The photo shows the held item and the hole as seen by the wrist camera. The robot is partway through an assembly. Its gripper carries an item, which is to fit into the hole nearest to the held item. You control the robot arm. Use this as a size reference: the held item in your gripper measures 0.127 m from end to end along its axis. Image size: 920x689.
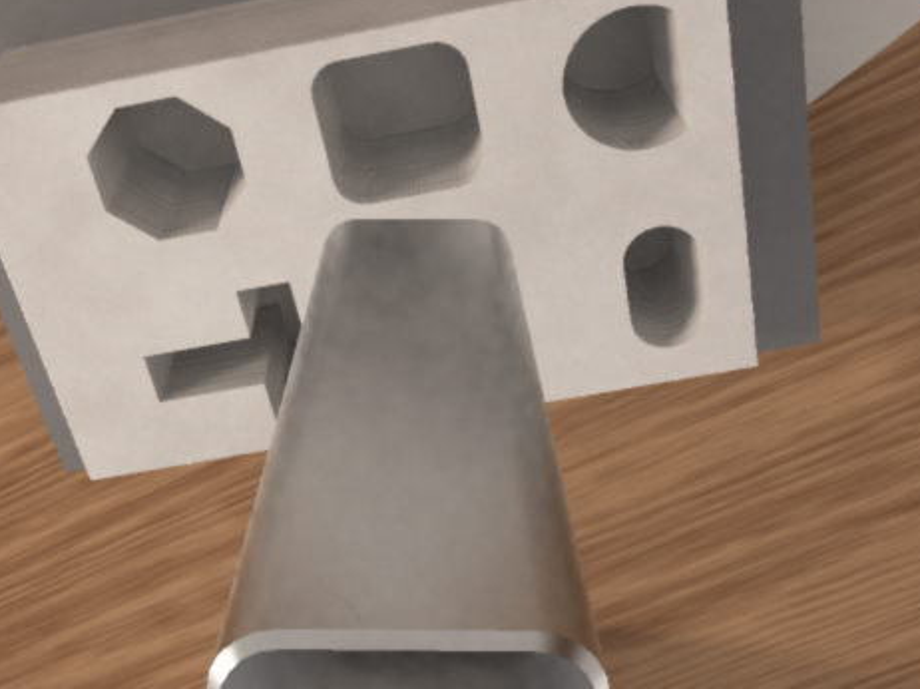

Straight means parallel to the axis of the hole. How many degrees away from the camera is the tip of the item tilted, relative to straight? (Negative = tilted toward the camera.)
9°

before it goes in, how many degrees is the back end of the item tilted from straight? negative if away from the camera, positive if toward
+9°

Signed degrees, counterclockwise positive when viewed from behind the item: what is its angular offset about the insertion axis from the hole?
-11

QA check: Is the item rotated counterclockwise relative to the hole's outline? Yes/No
No

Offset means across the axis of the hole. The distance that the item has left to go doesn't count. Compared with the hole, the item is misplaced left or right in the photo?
Right

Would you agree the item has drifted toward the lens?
No

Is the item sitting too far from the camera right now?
Yes
